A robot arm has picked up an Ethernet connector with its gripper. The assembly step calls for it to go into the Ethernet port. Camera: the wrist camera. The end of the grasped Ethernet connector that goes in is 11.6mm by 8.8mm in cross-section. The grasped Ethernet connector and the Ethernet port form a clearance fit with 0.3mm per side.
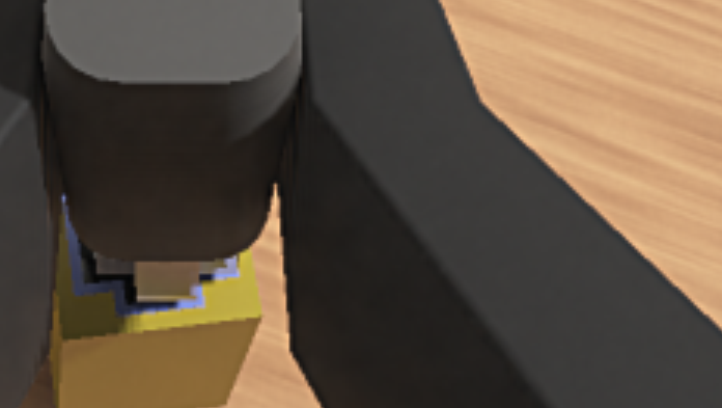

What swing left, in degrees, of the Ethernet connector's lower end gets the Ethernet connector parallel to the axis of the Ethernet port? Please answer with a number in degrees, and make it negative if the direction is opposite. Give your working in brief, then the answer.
Lower end at (166, 236)
30 mm back along its center line: (170, 107)
If it were straight, that would be at (198, 82)
The difference has a component of 23.5 px left
At about 14.8 px/mm, that's 23.5 / 14.8 = 1.6 mm
Its rear end leans asin(1.6 / 30) = 3° that way, so its lower end points right
Answer: +3
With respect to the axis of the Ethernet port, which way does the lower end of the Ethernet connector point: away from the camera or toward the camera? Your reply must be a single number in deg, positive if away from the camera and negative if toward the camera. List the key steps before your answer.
If it were straight, the Ethernet connector would be seen about 21° from end-on
It's seen about 17° from end-on
Its rear end leans 21 - 17 = 4° toward the camera, so its lower end points away from the camera
Answer: +4
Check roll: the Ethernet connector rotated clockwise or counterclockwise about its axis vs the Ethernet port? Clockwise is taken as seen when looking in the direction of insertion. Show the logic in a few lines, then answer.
Across its lower end, its midline runs from (98, 236) to (235, 237)
Matched to the Ethernet port, that would run from (98, 246) to (234, 227)
So it's rolled about 8° clockwise
Answer: clockwise
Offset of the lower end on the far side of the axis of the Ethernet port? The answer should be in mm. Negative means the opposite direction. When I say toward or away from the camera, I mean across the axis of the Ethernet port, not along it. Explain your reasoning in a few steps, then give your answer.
Lower end at (166, 236), Ethernet port at (149, 235)
Gap along the axis ≈ 1.8 mm
Pushed straight in, it lands at (165, 244)
Its miss has a component of 5.7 px toward the camera
Scale that way ≈ 11.12 px/mm
Offset = 5.7 / 11.12 = 0.5 mm
Answer: -0.5
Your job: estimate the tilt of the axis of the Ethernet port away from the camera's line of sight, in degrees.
20 degrees
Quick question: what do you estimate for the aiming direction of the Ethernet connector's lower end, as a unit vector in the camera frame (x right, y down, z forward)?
[-0.01, 0.46, 0.89]
